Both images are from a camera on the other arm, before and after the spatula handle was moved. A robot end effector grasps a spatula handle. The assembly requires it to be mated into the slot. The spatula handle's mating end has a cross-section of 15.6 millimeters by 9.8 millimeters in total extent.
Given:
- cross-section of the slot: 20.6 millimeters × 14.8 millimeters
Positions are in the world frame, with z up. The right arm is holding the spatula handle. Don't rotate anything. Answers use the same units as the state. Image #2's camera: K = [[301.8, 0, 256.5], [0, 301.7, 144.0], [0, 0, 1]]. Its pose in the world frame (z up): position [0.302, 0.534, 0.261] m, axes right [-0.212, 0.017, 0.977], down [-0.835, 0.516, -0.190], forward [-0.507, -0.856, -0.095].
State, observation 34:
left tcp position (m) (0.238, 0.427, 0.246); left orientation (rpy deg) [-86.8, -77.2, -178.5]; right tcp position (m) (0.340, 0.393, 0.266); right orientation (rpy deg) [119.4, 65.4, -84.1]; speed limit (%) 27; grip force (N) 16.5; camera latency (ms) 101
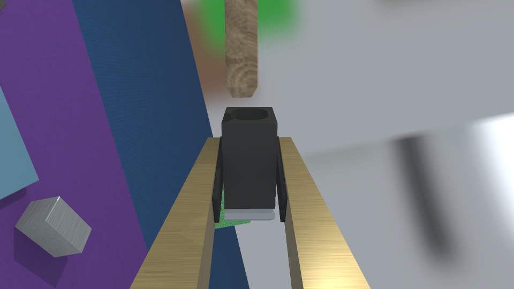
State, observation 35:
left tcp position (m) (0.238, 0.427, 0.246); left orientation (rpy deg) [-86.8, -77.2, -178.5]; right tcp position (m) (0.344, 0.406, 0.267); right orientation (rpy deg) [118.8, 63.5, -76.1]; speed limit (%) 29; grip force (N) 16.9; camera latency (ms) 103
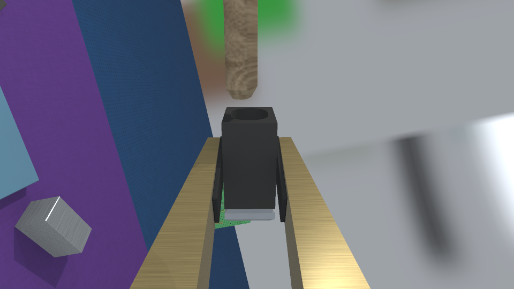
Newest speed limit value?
29%
